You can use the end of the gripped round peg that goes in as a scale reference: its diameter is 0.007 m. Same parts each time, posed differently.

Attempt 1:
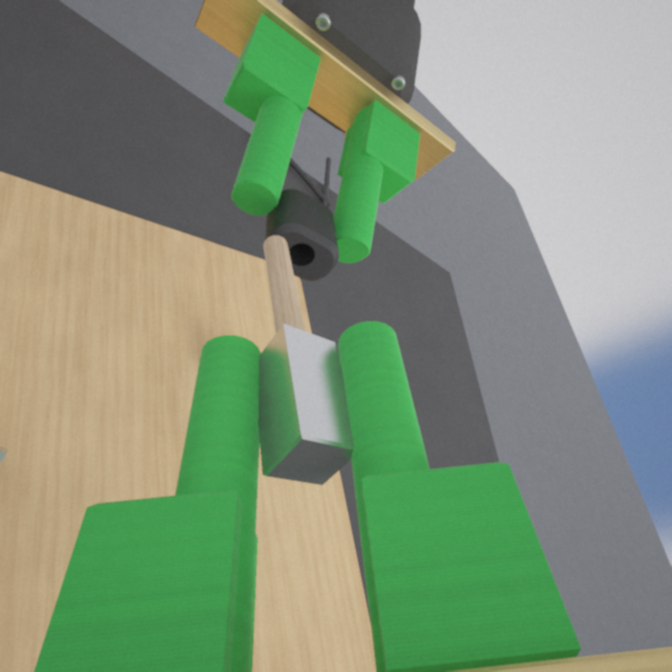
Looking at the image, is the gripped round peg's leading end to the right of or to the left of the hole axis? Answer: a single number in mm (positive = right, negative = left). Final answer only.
-7.7
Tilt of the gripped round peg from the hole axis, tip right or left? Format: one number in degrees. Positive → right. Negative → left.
-6
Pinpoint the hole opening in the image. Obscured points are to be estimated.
x=301, y=254

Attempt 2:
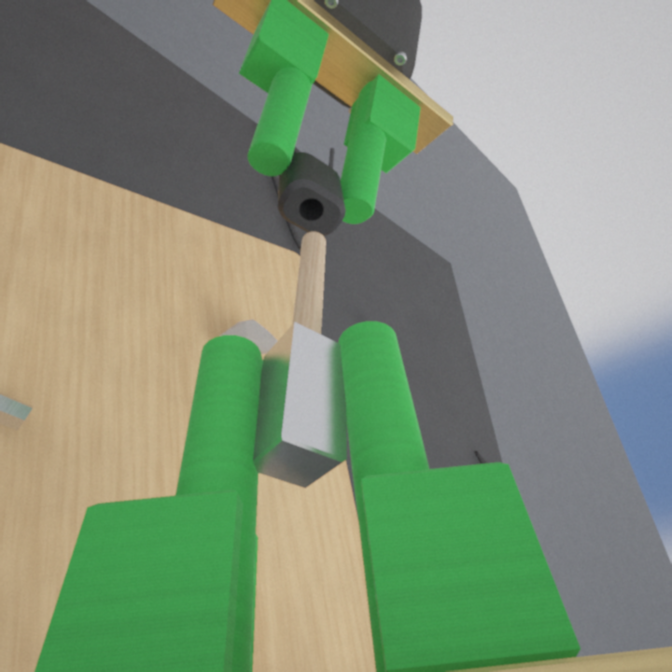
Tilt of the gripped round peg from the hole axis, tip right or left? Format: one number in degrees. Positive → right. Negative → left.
+5
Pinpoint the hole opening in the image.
x=311, y=209

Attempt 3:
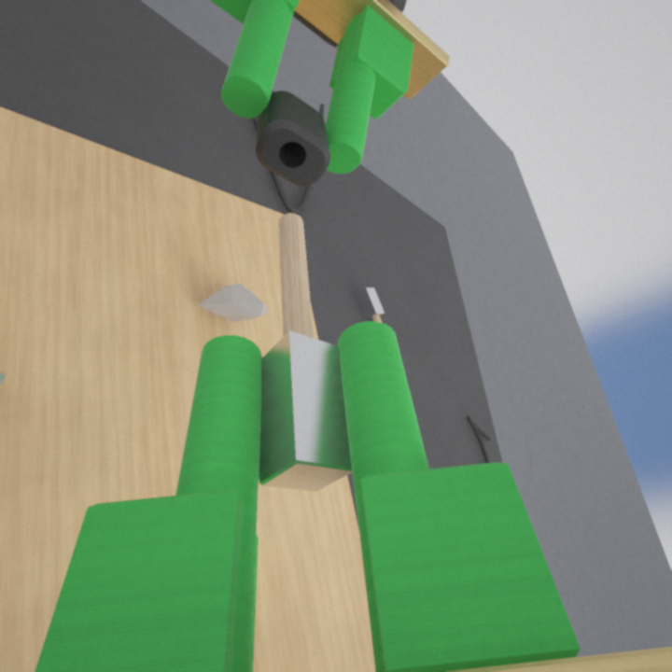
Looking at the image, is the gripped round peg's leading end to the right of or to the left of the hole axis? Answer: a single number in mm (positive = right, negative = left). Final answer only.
-1.5
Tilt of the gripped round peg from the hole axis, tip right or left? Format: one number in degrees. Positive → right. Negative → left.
-1
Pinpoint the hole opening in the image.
x=292, y=155

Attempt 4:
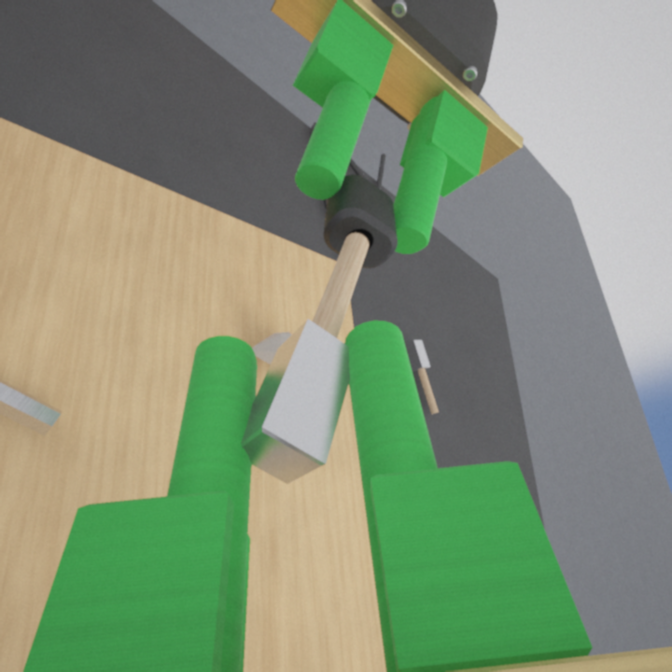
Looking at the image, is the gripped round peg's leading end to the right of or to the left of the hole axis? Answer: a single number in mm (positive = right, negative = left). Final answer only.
-0.9
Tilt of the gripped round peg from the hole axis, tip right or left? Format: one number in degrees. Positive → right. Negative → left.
+12
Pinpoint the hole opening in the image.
x=359, y=240

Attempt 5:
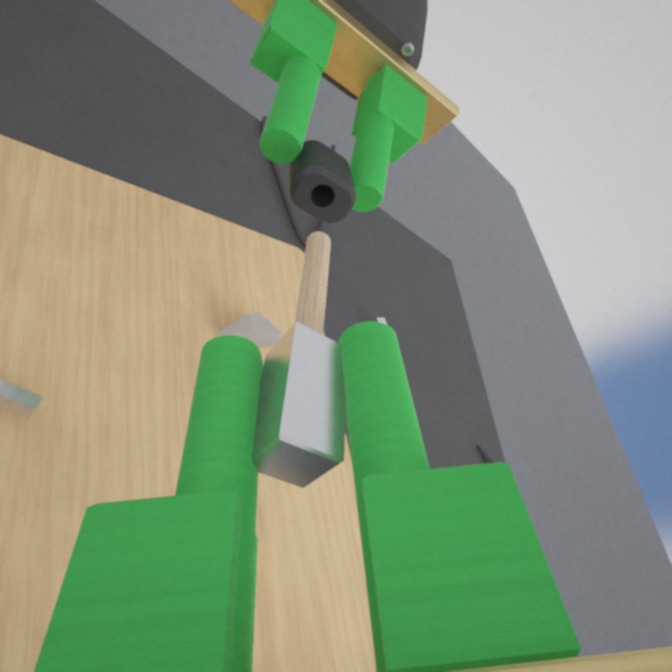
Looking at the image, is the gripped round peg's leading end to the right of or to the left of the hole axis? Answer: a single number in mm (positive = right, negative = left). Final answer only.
-2.9
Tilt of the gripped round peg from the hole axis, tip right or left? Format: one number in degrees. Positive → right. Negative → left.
+7
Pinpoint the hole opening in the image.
x=322, y=196

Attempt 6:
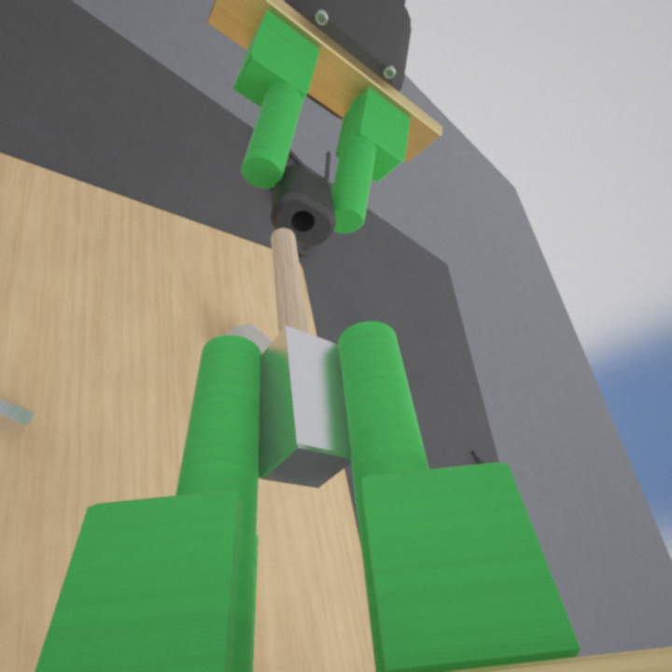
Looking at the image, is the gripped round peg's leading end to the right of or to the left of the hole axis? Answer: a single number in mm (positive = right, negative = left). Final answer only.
-6.4
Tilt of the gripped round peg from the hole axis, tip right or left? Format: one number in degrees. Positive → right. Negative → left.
-4
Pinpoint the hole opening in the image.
x=303, y=221
